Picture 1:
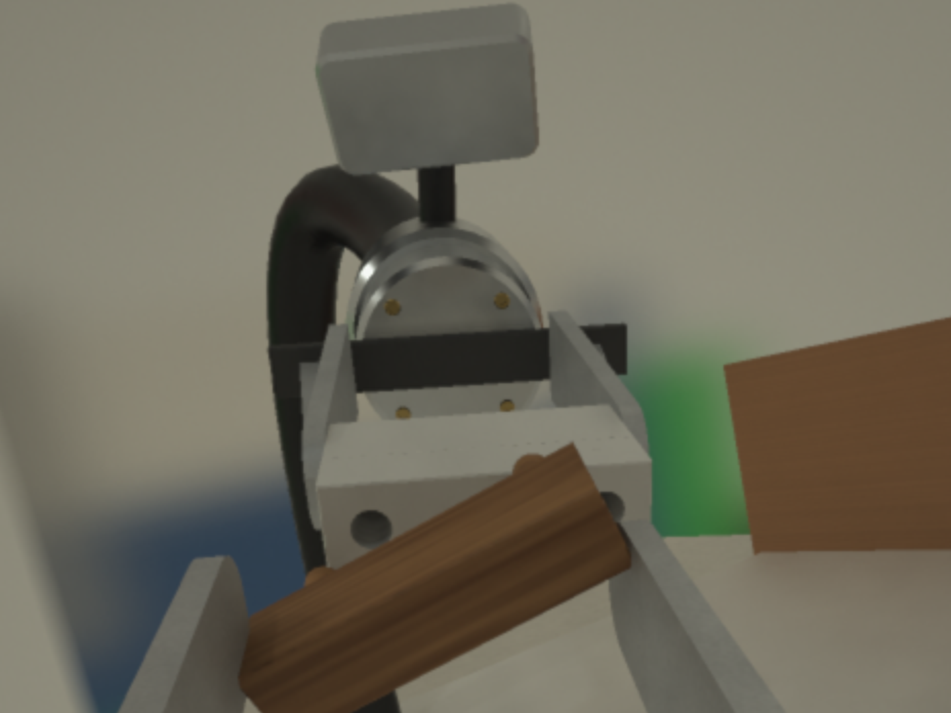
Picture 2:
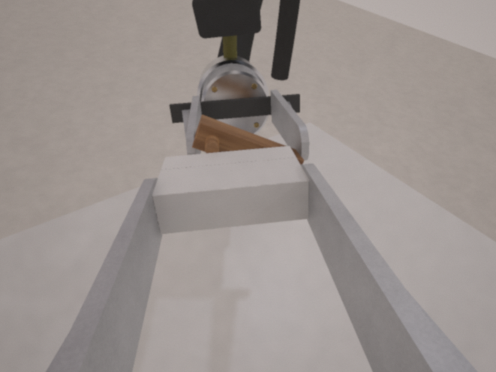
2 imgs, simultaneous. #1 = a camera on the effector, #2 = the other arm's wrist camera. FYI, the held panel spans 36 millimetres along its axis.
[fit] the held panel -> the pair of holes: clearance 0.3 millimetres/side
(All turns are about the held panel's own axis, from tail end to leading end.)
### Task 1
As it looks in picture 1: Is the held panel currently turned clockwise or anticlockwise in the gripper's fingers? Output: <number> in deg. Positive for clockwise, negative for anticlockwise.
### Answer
-25

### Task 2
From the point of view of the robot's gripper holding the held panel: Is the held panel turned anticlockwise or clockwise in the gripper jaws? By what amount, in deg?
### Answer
anticlockwise, 25°

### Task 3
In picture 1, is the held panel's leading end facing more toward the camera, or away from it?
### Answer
away

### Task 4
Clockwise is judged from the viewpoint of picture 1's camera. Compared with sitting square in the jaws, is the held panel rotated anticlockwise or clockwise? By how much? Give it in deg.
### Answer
anticlockwise, 25°

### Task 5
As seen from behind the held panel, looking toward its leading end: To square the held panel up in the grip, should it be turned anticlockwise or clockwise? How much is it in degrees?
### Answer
clockwise, 25°
